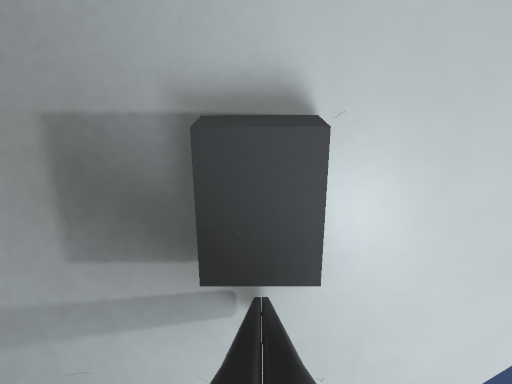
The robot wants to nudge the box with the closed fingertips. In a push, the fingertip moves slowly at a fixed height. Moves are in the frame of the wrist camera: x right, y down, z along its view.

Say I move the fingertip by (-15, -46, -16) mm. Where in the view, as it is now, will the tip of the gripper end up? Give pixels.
(226, 213)

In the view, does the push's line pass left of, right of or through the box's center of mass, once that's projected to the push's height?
Left of it

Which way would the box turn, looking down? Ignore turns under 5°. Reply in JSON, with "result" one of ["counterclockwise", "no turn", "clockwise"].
{"result": "clockwise"}

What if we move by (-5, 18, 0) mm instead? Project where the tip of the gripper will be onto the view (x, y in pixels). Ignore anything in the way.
(251, 347)

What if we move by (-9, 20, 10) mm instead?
(242, 343)

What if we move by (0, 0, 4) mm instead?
(261, 306)

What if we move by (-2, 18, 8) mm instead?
(256, 340)
